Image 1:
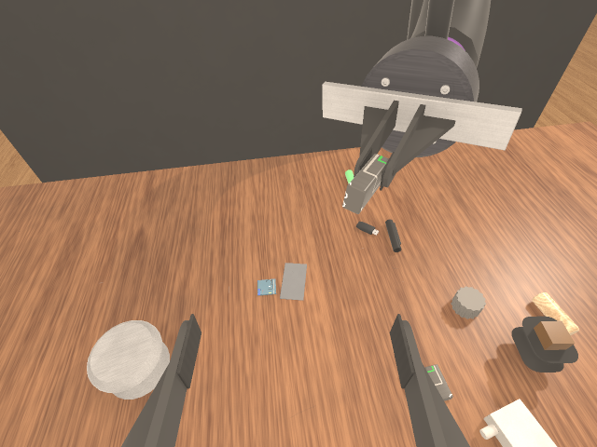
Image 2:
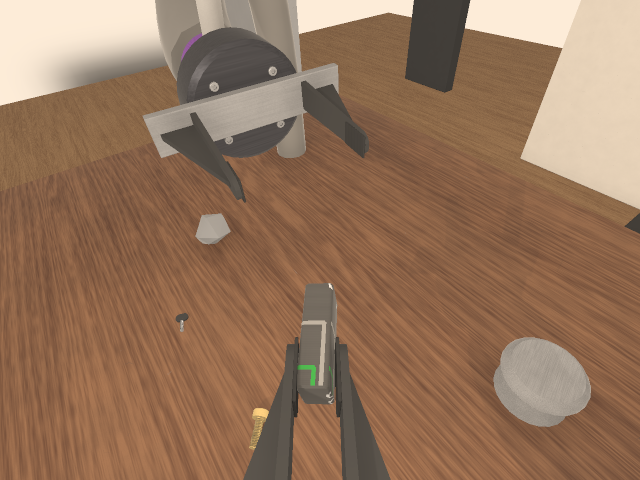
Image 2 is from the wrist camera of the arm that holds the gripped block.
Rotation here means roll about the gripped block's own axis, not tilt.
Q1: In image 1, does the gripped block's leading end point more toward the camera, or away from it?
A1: Toward

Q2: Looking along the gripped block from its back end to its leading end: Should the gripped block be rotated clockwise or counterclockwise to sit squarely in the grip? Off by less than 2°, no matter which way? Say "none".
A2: Clockwise

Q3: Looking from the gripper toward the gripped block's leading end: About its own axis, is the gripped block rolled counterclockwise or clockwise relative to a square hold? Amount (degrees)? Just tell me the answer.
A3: 8° counterclockwise

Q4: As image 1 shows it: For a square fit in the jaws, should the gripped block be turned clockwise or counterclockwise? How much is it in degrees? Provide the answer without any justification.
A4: 8° counterclockwise

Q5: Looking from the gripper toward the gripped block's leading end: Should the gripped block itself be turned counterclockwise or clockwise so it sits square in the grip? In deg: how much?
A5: 8° clockwise
